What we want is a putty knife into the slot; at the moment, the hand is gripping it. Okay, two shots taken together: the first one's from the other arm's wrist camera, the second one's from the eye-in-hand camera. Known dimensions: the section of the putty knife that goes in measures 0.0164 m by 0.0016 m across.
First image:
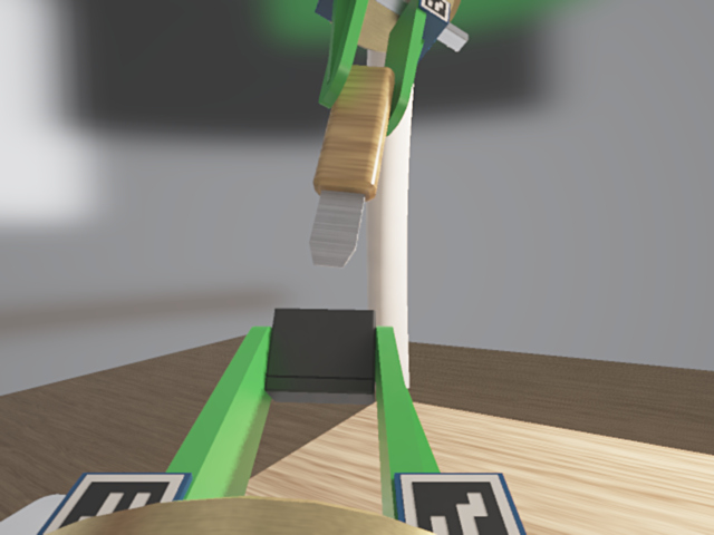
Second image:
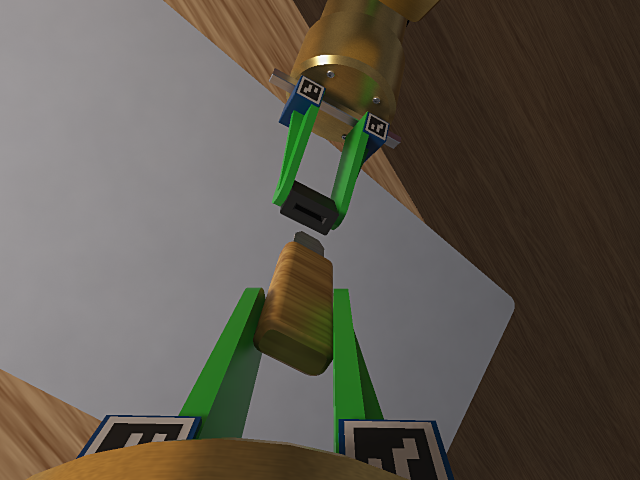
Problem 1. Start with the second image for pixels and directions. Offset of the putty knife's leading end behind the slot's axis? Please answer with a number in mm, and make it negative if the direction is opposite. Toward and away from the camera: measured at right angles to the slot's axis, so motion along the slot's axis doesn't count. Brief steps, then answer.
The second image: leading end at [310, 236], slot at [309, 213]
The first image: leading end at [328, 266], slot at [327, 318]
Let g be the gap along the axis, d the offset away from the second image's camera, and s the offset to the right in the second image
s ≈ -1.3 mm
In the second image it looks 11.5 mm out along the axis: 0.35 g + 0.94 d + 0.01 s = 11.5
In the first image it looks 17.5 mm out along the axis: 0.93 g - 0.32 d + 0.17 s = 17.5
Solving: g = 20.6 mm, d = 4.6 mm
Answer: 4.6
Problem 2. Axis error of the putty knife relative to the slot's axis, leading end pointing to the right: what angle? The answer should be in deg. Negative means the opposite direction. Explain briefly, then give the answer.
Leading end at [310, 236]
50 mm back along its center line: [303, 279]
If it were straight, that would be at [316, 286]
The difference has a component of 11.4 px to the left
At about 2.51 px/mm, that's 11.4 / 2.51 = 4.5 mm
Its back end leans asin(4.5 / 50) = 5° that way, so its leading end points to the right
Answer: 5
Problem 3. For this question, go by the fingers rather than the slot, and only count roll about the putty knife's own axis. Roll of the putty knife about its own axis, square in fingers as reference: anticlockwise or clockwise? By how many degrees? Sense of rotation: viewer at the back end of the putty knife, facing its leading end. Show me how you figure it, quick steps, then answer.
Across its leading end, its midline runs from [301, 231] to [318, 241]
Square in the fingers, that would run from [300, 236] to [319, 236]
So it's rolled about 30° clockwise
Answer: clockwise, 30°
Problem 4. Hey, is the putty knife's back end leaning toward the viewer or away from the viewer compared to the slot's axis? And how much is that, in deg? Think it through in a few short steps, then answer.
Leading end at [310, 236]
50 mm back along its center line: [303, 279]
If it were straight, that would be at [316, 286]
The difference has a component of 7.9 px toward the viewer
At about 2.18 px/mm, that's 7.9 / 2.18 = 3.6 mm
Its back end leans asin(3.6 / 50) = 4° that way, so its leading end points away from the viewer
Answer: toward, 4°
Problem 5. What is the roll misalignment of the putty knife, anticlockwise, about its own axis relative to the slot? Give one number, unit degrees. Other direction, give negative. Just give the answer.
-1
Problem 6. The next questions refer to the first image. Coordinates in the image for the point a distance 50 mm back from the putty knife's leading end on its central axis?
[351, 155]
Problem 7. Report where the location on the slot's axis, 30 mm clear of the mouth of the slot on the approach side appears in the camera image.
[333, 236]
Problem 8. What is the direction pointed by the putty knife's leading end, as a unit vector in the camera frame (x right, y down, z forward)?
[-0.15, 0.87, -0.48]
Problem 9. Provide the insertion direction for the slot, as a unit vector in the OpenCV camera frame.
[-0.03, 0.87, -0.49]
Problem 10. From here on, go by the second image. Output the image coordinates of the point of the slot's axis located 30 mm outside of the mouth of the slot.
[312, 235]
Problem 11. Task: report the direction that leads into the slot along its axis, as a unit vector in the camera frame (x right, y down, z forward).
[-0.08, -0.39, 0.92]
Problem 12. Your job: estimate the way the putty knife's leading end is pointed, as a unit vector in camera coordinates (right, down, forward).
[0.02, -0.33, 0.94]
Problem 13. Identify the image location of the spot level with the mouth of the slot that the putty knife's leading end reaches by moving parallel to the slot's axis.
[308, 221]
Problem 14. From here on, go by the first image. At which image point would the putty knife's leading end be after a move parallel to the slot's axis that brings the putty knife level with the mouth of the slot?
[323, 323]
